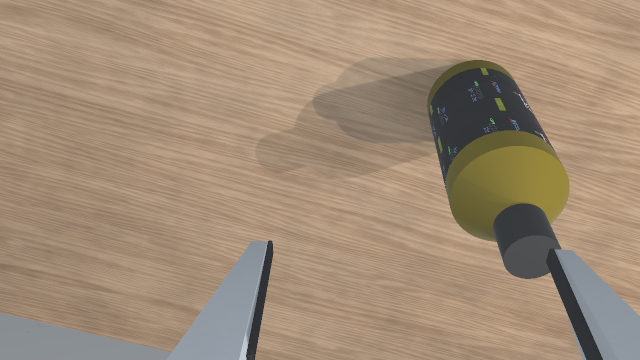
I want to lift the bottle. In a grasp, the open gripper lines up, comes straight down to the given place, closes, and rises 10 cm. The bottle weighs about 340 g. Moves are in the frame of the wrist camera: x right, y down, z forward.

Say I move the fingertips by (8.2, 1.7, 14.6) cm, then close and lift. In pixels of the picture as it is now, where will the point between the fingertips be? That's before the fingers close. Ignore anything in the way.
(528, 250)

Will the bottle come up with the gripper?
Yes.
